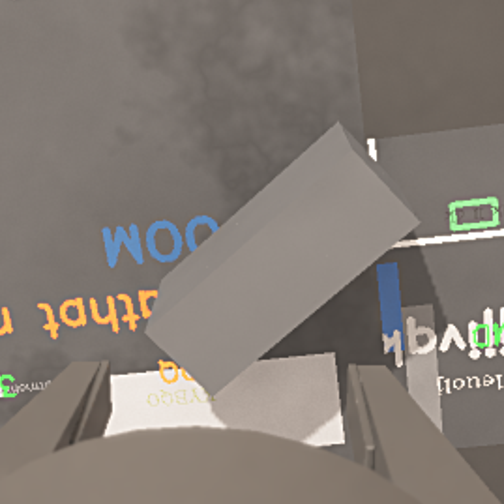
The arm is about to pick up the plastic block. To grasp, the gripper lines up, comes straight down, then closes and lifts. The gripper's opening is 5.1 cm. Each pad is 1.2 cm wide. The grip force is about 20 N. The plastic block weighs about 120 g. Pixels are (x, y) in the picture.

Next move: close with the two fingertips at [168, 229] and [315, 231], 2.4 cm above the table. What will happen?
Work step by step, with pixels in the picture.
Way in: a finger hits the plastic block at [324, 269].
Answer: A finger hits the plastic block on the way in.
